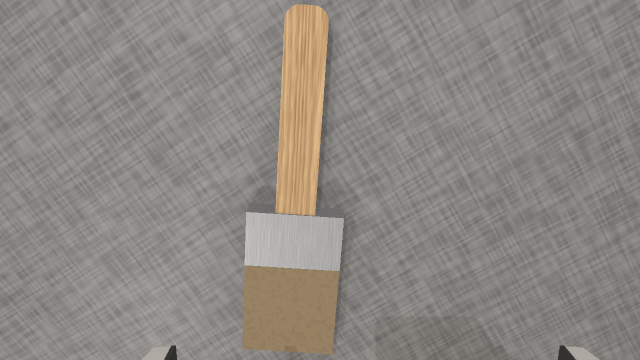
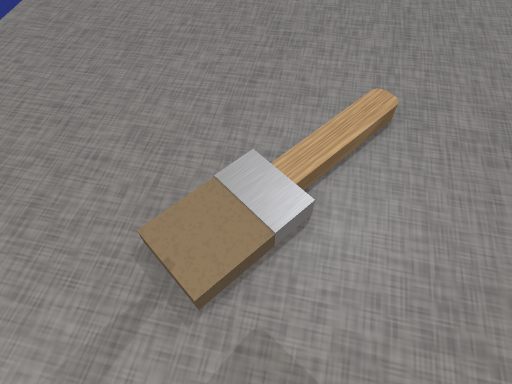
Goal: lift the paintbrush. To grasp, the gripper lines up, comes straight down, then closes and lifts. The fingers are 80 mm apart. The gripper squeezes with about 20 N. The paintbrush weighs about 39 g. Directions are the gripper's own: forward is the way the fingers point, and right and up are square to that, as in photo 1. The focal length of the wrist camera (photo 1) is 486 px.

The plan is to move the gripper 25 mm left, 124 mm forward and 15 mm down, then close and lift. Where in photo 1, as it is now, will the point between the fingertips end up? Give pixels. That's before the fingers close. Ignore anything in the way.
[287, 219]

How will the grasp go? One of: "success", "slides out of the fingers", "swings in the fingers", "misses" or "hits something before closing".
success

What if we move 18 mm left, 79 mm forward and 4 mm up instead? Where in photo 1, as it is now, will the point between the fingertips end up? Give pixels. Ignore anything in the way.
[297, 213]
